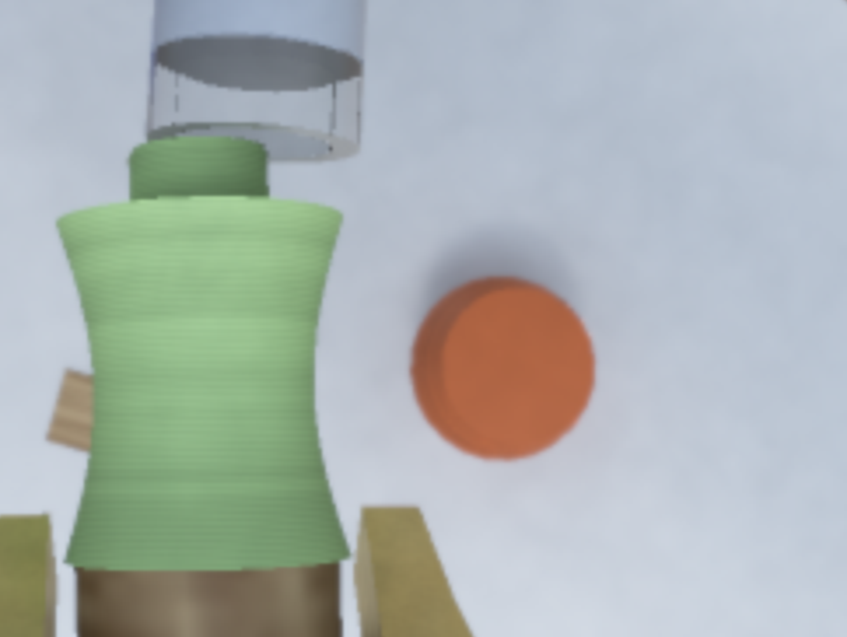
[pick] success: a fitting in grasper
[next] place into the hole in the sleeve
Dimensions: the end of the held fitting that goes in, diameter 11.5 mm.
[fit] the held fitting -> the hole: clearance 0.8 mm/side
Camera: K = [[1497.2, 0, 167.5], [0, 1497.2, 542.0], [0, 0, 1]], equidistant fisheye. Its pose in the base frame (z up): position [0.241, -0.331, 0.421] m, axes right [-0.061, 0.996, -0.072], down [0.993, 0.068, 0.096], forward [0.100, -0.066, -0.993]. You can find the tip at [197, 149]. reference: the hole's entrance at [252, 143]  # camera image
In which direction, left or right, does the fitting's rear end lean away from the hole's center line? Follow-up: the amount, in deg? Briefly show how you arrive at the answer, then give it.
Tip at [197, 149]
30 mm back along its center line: [206, 511]
If it were straight, that would be at [175, 509]
The difference has a component of 31.2 px right
At about 12.14 px/mm, that's 31.2 / 12.14 = 2.6 mm
Its rear end leans asin(2.6 / 30) = 5° that way, so its tip points left
Answer: Right, 5°
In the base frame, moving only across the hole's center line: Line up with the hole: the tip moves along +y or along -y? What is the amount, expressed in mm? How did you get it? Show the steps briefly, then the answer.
Move right ≈ 4.5 mm, along [0.00, 1.00, -0.04]
Move farther from the camera ≈ -0.8 mm, along [0.02, -0.04, -1.00]
y: 4.5 × 1.0 + -0.8 × -0.04 = 4.5 mm
Answer: +y, 4.5 mm
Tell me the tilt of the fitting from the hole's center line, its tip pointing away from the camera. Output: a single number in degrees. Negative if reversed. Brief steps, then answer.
If it were straight, the fitting would be seen about 80° from end-on
It's seen about 79° from end-on
Its rear end leans 80 - 79 = 1° closer to the camera, so its tip points farther from the camera
Answer: 1
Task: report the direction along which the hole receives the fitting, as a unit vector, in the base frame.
[-1.00, 0.00, -0.02]
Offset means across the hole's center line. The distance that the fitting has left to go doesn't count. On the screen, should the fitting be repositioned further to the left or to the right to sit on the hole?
It should be repositioned further to the right.
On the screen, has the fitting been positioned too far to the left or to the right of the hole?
It has been positioned too far to the left.
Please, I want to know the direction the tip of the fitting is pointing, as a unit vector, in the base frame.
[-1.00, -0.09, -0.03]
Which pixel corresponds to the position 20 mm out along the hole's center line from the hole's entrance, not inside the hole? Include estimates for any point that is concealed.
[238, 384]
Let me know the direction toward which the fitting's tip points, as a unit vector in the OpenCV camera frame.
[-0.02, -1.00, -0.06]
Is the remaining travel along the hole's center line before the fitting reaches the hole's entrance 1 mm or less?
Yes
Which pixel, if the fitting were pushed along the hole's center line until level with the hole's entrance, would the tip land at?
[198, 142]
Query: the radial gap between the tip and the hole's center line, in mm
4.6 mm
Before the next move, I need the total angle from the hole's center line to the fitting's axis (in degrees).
5°
